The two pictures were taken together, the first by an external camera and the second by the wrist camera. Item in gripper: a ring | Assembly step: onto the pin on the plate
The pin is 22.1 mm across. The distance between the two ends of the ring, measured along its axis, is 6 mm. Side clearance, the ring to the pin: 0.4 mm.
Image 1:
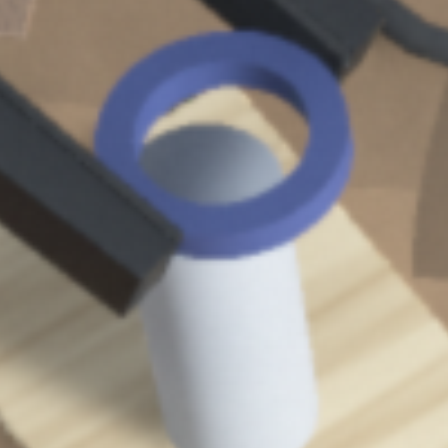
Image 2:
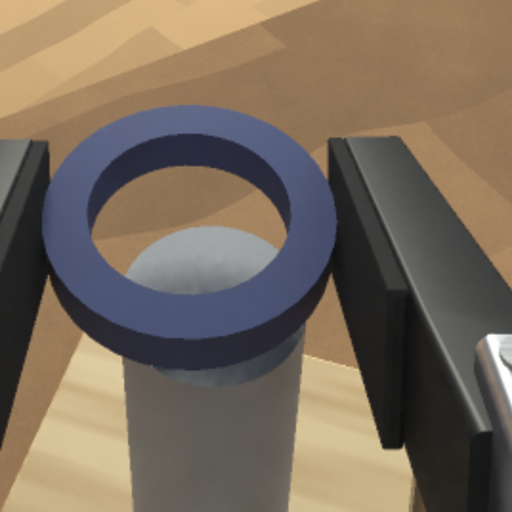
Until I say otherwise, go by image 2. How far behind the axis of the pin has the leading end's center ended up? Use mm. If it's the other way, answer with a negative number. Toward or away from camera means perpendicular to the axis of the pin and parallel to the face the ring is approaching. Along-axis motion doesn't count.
3.0

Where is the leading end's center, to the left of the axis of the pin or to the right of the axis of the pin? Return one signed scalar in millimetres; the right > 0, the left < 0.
-2.8

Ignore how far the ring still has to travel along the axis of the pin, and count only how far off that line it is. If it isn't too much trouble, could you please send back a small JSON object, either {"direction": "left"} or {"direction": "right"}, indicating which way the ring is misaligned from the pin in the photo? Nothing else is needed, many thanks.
{"direction": "left"}

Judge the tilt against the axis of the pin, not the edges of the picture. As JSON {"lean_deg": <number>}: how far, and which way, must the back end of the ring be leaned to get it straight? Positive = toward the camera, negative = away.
{"lean_deg": -2}

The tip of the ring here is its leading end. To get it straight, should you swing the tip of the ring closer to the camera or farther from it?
closer
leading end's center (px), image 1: [227, 157]
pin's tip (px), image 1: [201, 190]
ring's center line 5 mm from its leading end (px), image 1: [222, 134]
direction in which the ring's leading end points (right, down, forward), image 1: [0.06, 0.52, 0.85]
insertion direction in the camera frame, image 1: [0.03, 0.51, 0.86]
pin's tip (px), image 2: [212, 299]
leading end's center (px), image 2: [189, 239]
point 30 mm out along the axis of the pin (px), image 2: [215, 106]
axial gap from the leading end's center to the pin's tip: 6.8 mm
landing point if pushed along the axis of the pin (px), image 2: [189, 278]
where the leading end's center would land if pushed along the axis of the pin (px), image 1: [232, 188]

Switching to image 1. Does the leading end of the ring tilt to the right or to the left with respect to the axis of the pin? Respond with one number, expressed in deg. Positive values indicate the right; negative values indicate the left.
1

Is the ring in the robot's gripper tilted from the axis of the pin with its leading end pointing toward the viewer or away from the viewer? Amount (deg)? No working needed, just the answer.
1° toward
